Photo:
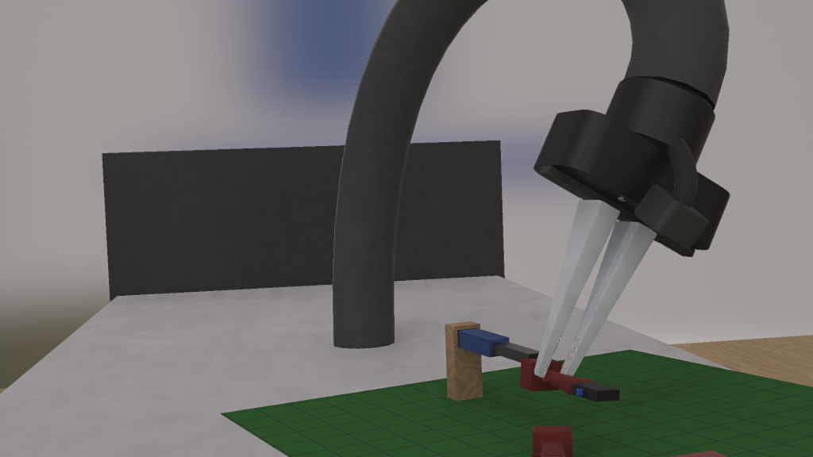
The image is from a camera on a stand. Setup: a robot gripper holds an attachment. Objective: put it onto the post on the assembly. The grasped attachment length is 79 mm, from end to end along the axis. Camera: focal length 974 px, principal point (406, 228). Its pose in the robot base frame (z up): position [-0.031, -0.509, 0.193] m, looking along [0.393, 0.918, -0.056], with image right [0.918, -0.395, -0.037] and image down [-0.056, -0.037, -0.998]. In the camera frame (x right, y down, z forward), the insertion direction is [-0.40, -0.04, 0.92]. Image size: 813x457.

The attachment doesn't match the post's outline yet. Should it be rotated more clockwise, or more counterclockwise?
It should be rotated more counterclockwise.
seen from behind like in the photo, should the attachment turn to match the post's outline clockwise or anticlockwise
anticlockwise
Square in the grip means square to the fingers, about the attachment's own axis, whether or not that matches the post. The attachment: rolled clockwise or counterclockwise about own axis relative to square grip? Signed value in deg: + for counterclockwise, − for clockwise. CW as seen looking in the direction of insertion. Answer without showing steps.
23.3
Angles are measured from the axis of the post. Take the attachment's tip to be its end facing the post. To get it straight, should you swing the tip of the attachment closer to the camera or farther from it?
farther
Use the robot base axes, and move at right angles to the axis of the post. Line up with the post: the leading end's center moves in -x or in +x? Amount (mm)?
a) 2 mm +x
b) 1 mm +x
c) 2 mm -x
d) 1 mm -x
a
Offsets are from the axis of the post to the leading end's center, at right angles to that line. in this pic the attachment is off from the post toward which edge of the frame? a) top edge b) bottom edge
b
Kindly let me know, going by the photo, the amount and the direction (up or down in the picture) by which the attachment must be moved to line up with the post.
Up, 9 mm
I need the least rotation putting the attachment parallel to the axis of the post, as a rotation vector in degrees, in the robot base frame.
[-1, 0, -3]
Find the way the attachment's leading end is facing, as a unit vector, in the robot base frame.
[-0.06, 1.00, 0.01]
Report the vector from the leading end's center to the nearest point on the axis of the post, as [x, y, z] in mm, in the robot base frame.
[2.3, 0.0, 9.1]
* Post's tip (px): (536, 358)
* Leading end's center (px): (534, 372)
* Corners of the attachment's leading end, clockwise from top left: (520, 358), (549, 357), (548, 386), (519, 387)
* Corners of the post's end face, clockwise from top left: (528, 354), (543, 352), (543, 363), (528, 365)
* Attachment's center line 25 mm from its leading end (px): (556, 379)
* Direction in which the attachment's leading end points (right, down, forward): [-0.45, -0.05, 0.89]
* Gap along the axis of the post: 1 mm
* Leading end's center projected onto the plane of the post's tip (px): (533, 372)
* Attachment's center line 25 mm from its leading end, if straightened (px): (554, 379)
